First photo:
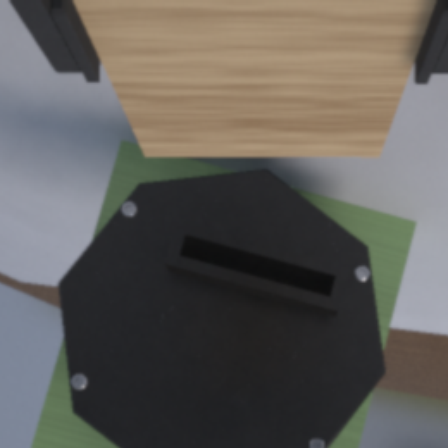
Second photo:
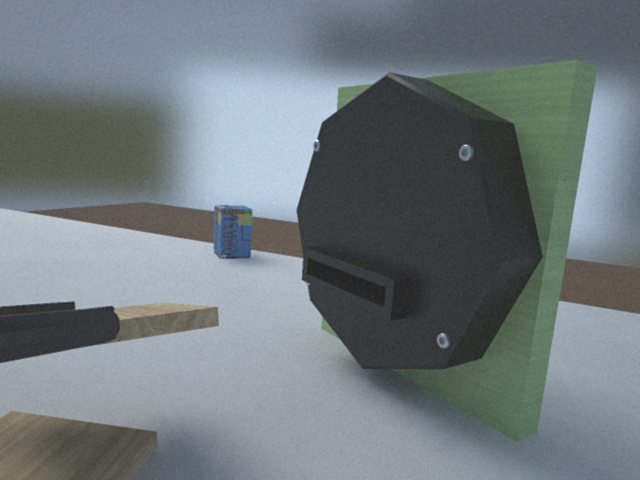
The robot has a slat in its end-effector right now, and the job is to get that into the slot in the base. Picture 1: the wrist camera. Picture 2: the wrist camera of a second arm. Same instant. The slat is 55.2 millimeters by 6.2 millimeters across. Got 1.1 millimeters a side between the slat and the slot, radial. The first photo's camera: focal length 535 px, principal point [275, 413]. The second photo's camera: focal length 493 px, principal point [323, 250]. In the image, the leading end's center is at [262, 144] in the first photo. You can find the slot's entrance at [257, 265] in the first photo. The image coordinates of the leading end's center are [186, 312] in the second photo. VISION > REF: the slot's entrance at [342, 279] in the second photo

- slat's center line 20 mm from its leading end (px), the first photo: [259, 88]
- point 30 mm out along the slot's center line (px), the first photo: [258, 234]
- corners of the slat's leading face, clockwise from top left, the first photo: [145, 131], [379, 132], [379, 157], [145, 156]
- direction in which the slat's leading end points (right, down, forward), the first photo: [0.00, 0.05, 1.00]
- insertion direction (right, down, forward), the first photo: [-0.03, 0.05, 1.00]
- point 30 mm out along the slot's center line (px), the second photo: [283, 286]
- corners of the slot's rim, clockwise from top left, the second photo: [307, 257], [385, 287], [384, 307], [306, 273]
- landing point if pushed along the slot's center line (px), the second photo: [341, 292]
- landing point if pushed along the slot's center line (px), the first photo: [260, 250]
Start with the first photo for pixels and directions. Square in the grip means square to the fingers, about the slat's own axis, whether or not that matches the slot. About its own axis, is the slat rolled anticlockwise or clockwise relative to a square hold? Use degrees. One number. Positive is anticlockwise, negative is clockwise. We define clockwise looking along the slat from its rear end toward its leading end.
0
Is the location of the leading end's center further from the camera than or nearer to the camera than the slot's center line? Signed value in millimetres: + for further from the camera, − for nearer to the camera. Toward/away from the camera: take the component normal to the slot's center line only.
6
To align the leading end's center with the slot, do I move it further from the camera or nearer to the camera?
nearer
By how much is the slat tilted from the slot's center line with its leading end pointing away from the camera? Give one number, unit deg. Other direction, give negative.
0
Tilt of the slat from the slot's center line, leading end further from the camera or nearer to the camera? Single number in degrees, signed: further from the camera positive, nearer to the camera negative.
0
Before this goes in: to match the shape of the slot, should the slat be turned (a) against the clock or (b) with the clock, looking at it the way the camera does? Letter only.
b
